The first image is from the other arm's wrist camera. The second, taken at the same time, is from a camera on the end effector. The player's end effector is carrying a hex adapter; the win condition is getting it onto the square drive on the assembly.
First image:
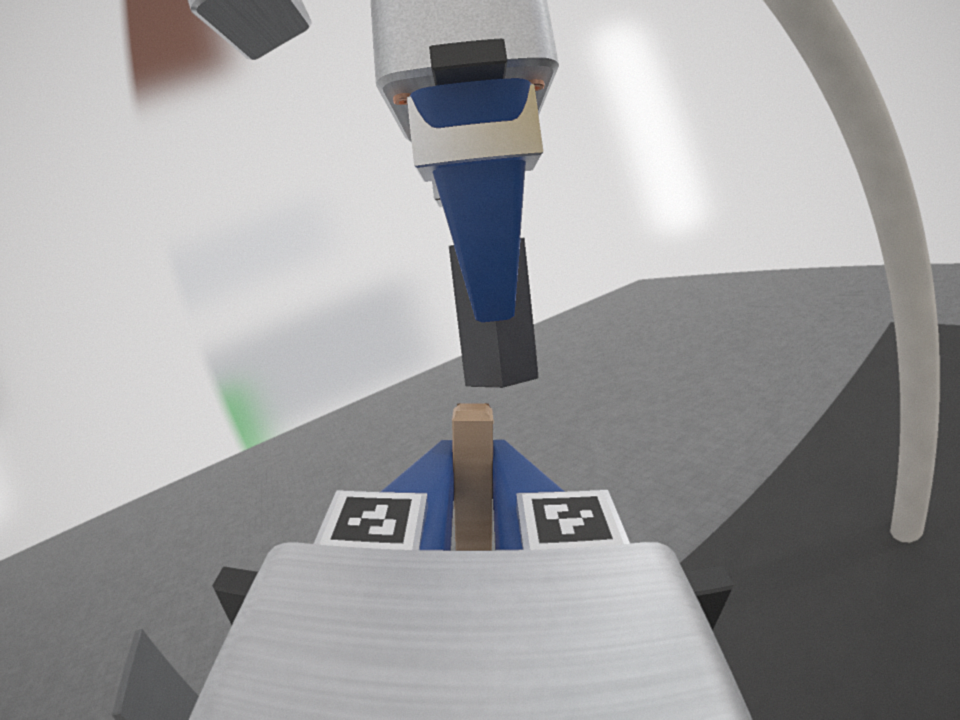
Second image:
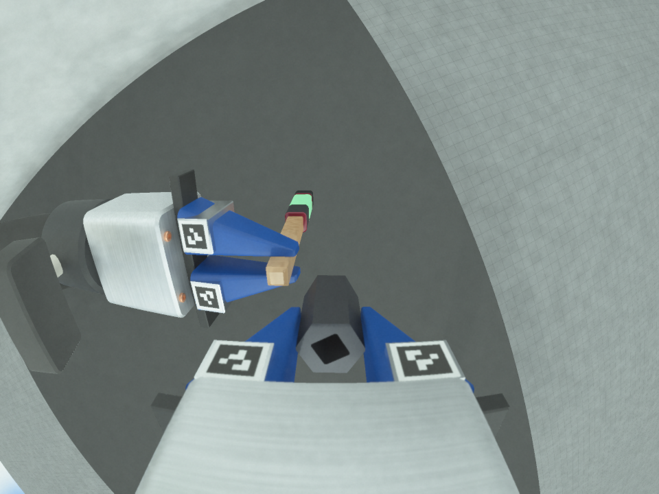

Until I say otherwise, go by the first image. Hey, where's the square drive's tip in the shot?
(472, 407)
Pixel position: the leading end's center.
(501, 378)
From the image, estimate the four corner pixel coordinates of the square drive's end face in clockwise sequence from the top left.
(456, 402), (488, 402), (489, 412), (455, 412)
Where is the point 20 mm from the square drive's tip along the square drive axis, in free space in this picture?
(472, 323)
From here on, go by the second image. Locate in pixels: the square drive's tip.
(276, 278)
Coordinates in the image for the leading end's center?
(331, 296)
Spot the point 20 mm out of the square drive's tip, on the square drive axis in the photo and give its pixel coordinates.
(267, 305)
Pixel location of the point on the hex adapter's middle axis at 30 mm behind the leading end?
(330, 335)
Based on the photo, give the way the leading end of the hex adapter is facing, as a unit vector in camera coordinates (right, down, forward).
[0.01, -0.32, 0.95]
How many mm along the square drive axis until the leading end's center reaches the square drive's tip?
1.3 mm
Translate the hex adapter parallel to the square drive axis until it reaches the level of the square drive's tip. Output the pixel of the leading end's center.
(331, 294)
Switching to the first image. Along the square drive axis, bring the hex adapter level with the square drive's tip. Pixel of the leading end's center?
(501, 382)
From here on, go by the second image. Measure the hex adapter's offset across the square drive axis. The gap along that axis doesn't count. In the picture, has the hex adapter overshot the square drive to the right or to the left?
It has overshot to the right.
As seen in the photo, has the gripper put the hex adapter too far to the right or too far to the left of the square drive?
It has put it too far to the right.
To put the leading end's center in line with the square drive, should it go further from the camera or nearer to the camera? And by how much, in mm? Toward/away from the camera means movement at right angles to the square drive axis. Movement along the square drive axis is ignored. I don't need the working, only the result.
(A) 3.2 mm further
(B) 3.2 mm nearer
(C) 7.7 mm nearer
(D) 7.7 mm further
B
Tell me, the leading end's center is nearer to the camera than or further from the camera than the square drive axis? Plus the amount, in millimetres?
Further, 3.2 mm
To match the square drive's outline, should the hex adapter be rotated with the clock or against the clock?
with
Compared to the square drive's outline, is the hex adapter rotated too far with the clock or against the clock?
against
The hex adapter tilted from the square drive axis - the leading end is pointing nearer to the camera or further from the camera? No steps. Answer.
Further
